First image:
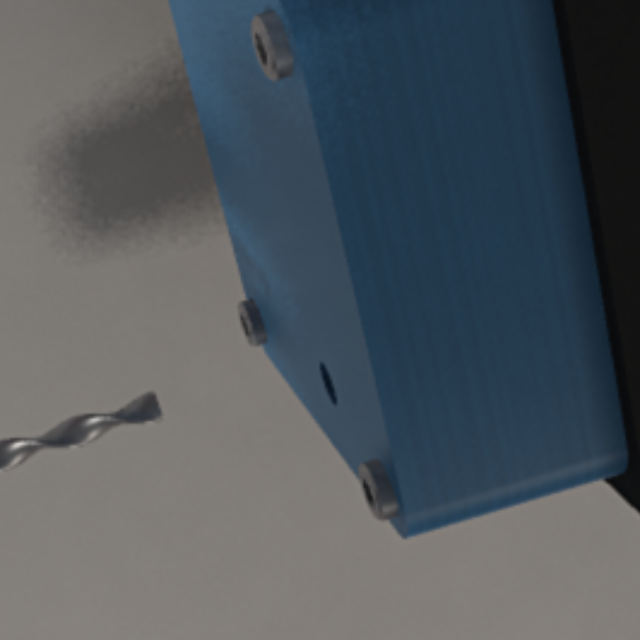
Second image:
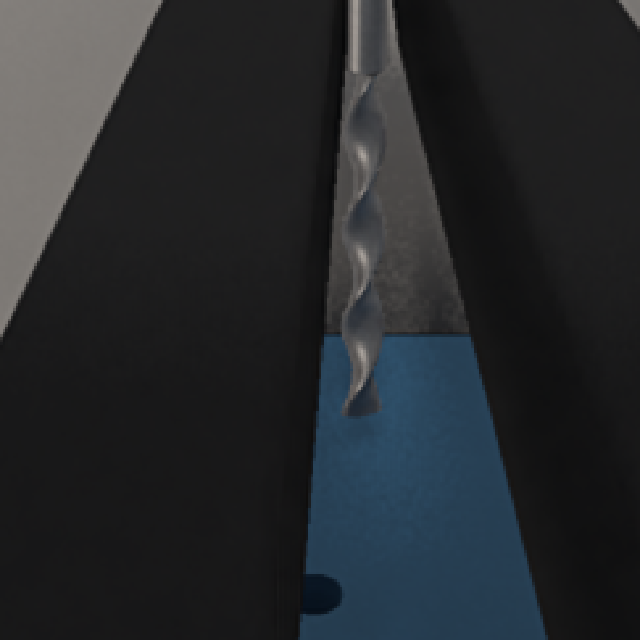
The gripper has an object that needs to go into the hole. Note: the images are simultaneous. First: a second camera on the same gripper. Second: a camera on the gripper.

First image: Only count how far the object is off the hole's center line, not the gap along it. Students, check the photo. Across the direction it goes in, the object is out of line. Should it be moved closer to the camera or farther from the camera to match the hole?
Farther
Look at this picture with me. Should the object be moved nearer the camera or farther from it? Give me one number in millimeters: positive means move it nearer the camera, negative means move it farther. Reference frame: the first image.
-1.8 mm
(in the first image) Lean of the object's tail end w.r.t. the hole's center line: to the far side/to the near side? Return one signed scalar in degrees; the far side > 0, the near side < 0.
0
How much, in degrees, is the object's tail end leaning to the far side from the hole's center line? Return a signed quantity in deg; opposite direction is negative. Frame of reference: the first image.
0
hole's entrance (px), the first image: [328, 383]
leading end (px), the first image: [158, 405]
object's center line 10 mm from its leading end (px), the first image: [72, 433]
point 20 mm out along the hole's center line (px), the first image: [153, 439]
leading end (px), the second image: [361, 410]
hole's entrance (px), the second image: [313, 594]
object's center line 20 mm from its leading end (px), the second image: [363, 195]
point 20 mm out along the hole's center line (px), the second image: [314, 394]
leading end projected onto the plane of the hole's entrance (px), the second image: [359, 594]
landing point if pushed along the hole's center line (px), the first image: [321, 353]
